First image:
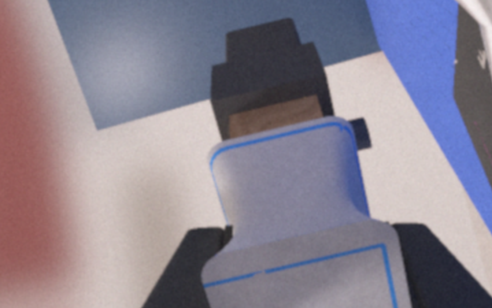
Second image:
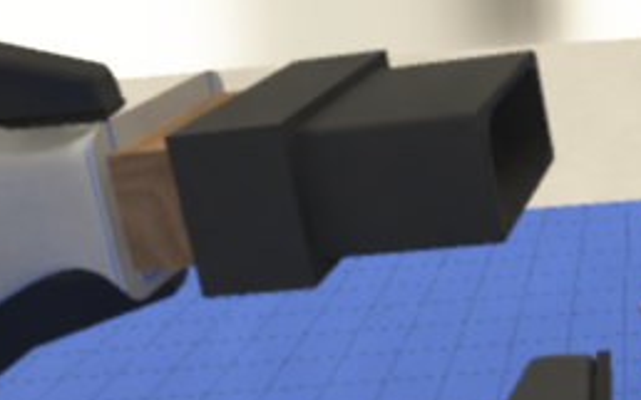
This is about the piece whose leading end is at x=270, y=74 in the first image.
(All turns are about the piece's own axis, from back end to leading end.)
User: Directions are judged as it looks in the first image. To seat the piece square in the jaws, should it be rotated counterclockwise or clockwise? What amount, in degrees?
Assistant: clockwise, 12.4 degrees
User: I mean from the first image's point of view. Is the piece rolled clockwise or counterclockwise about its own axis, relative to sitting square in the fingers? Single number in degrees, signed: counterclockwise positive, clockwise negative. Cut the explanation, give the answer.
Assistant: +12.4
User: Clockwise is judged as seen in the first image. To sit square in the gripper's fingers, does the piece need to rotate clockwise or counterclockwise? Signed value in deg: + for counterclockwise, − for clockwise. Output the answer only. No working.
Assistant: -12.4
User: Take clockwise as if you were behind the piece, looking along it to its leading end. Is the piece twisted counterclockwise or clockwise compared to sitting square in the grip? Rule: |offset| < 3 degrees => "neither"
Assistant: counterclockwise
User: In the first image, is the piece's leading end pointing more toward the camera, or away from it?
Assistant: away
